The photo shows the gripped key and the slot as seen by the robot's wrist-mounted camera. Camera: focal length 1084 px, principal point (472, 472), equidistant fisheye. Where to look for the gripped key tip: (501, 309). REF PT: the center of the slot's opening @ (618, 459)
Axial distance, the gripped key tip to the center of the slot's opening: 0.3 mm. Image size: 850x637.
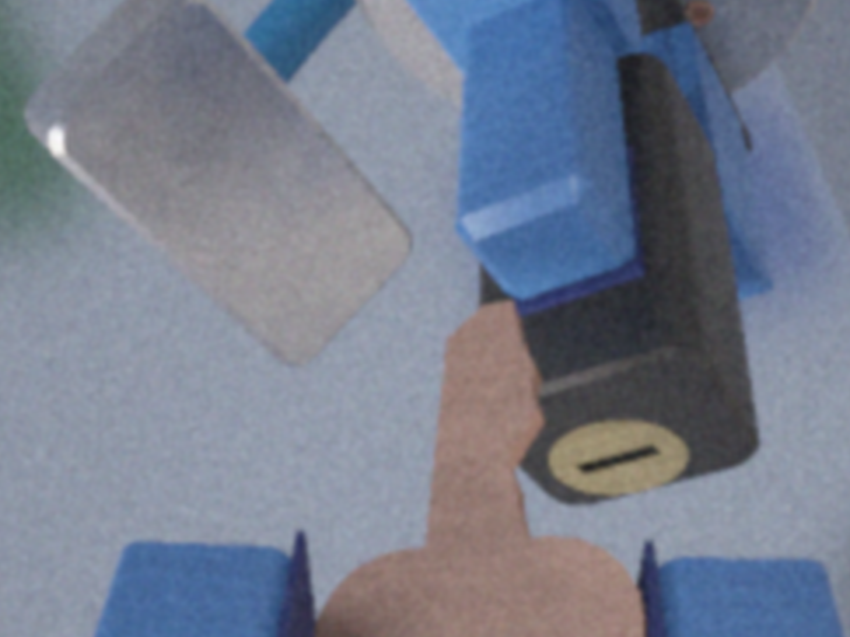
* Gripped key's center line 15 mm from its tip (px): (489, 458)
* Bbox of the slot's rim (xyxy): [575, 443, 661, 474]
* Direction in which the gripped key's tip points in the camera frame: [0.08, -0.88, 0.48]
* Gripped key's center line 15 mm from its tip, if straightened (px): (499, 454)
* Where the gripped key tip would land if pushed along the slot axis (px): (501, 307)
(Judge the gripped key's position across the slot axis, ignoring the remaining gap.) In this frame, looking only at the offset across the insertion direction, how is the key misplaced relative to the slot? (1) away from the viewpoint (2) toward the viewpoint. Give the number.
2
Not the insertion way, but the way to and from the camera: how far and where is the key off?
26 mm too close to the camera
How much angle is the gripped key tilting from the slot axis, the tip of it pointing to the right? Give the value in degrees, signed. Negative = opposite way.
3
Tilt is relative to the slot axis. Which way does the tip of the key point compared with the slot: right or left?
Right
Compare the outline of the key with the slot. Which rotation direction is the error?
Clockwise
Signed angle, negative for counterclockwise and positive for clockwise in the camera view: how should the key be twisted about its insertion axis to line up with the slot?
-10°
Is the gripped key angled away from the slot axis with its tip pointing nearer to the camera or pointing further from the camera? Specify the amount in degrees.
Nearer, 2°
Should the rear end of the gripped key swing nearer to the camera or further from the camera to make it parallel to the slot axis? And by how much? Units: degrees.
Nearer, 2°
